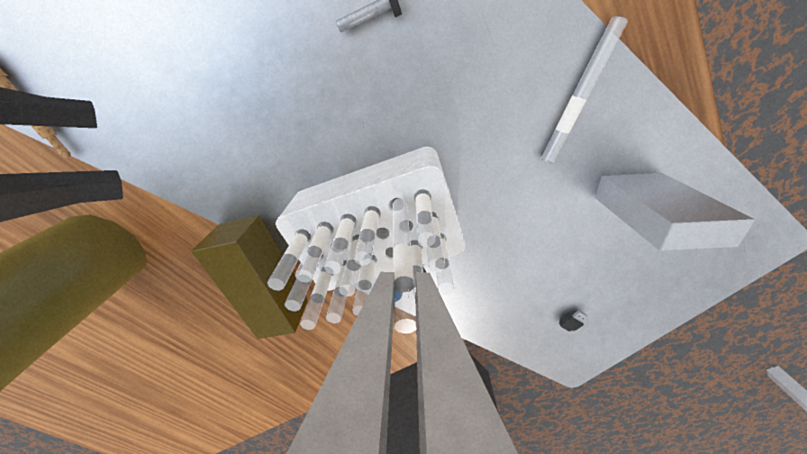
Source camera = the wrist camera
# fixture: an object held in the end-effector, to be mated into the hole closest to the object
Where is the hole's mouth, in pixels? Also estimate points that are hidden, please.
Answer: (397, 205)
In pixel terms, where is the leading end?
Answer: (399, 204)
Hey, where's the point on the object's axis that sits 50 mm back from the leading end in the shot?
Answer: (402, 254)
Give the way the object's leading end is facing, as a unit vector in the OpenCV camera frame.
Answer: [-0.05, -0.58, 0.81]
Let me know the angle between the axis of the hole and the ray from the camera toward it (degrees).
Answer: 28°
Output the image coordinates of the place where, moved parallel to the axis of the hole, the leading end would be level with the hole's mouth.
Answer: (400, 199)
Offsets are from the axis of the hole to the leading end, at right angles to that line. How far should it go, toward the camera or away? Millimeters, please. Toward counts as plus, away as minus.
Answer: -4.2 mm
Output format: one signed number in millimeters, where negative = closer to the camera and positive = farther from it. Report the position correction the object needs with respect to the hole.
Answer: 4.2
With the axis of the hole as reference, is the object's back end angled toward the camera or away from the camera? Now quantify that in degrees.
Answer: away, 5°
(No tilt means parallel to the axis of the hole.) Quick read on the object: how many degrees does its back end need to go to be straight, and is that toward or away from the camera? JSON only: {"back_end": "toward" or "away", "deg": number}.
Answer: {"back_end": "toward", "deg": 5}
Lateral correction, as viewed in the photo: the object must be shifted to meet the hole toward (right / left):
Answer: Left
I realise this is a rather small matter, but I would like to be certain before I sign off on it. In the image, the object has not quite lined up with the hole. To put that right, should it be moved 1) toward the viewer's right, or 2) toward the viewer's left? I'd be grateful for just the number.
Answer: 2
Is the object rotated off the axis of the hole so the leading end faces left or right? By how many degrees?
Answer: left, 3°
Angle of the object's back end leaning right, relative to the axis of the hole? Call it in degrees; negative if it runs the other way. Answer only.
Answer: 3
